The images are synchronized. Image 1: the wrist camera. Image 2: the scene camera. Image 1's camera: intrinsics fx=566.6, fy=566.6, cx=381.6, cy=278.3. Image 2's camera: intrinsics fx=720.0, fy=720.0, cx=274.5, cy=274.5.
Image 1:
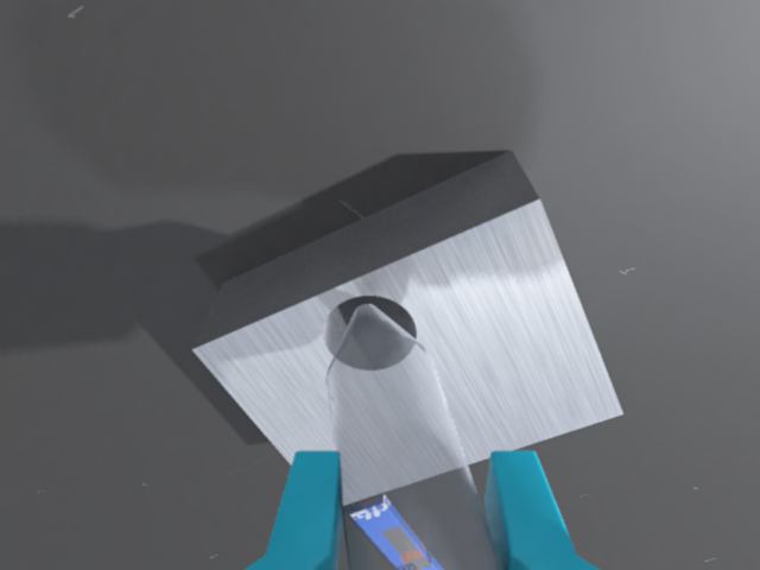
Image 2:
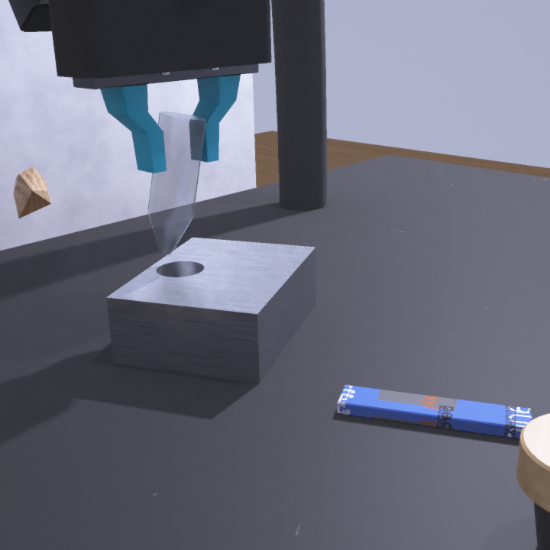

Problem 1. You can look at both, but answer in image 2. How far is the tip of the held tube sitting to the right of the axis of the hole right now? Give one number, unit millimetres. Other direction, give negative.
-8.1
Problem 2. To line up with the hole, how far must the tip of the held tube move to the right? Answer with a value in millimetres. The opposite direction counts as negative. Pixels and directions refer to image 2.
+8.1
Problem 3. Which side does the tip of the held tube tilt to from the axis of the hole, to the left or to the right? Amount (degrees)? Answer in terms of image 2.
11° left
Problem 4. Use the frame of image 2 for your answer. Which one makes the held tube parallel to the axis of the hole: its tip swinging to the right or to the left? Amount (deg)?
11° right
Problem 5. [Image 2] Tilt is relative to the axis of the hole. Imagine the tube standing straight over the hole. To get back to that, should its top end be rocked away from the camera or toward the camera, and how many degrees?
Toward the camera, 2 degrees.
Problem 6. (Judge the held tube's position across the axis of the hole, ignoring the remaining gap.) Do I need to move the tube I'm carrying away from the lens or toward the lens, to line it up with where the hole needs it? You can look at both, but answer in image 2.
I need to move it toward the lens.
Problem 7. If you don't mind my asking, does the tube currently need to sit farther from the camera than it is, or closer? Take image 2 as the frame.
closer
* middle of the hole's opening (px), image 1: [369, 334]
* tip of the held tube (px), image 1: [366, 313]
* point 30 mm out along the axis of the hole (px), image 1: [367, 405]
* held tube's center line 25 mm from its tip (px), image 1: [380, 378]
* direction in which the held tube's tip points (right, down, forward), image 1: [-0.17, -0.59, 0.79]
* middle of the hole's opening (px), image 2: [180, 268]
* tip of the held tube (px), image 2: [165, 253]
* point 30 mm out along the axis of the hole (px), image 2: [176, 219]
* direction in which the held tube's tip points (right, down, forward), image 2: [-0.16, 0.94, 0.29]
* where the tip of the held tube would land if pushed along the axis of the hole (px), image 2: [166, 264]
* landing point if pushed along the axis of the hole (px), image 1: [366, 299]
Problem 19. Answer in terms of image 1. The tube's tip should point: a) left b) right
b
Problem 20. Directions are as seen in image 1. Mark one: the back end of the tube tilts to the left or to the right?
right
